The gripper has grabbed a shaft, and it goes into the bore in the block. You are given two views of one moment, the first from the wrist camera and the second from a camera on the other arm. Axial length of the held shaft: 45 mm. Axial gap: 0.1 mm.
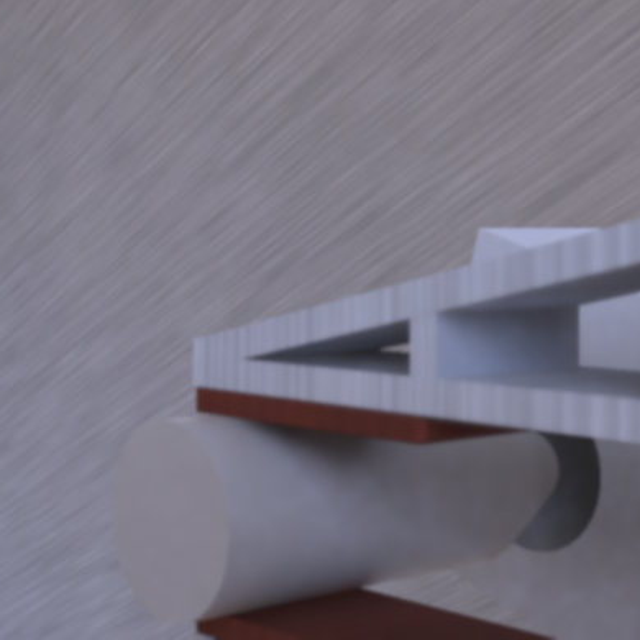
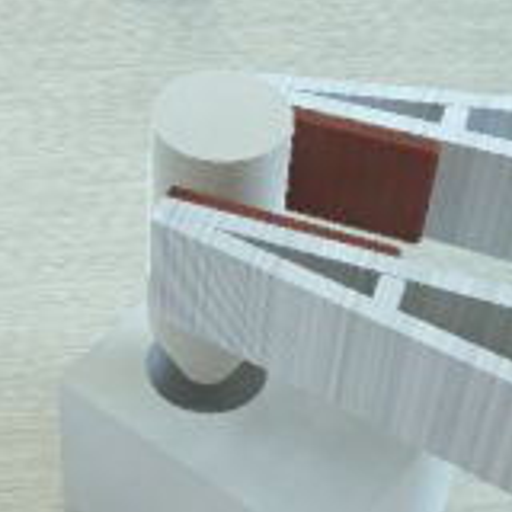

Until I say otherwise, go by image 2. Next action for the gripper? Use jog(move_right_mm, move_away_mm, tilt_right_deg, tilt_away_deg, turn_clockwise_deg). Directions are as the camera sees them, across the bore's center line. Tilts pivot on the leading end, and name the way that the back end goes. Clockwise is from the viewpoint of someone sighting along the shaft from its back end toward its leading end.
jog(0.1, -0.1, 0, 0, 0)

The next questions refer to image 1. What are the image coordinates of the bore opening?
[533, 467]

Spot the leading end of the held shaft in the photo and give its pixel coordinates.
[531, 466]

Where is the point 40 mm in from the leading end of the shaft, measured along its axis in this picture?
[217, 513]

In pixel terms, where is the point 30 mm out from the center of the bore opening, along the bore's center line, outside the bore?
[309, 500]

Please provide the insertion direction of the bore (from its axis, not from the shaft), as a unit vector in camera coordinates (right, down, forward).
[0.77, 0.00, 0.64]

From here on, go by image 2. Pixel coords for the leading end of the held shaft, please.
[206, 364]

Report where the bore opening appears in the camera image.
[206, 365]

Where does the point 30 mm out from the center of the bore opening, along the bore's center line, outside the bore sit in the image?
[216, 209]

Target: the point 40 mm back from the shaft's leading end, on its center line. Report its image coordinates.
[219, 148]

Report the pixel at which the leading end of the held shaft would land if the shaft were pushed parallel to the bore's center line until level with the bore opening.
[206, 364]

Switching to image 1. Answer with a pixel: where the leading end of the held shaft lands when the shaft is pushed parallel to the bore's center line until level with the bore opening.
[532, 466]
